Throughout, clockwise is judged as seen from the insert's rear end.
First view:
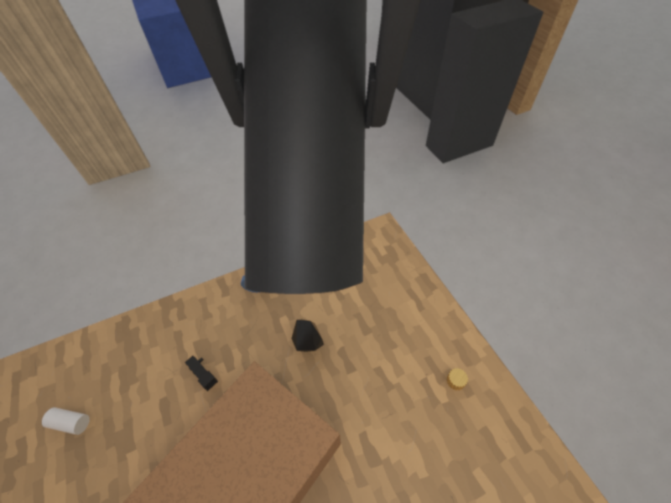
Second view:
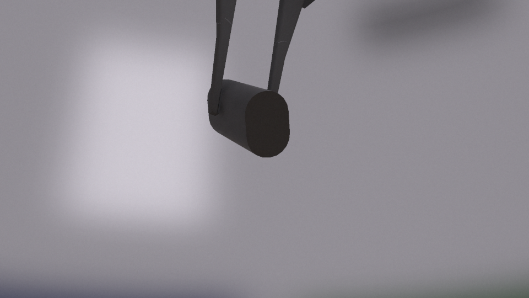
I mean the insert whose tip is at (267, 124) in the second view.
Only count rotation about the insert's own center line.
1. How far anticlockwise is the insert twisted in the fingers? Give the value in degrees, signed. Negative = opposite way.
-23
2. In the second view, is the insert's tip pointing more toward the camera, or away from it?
Toward
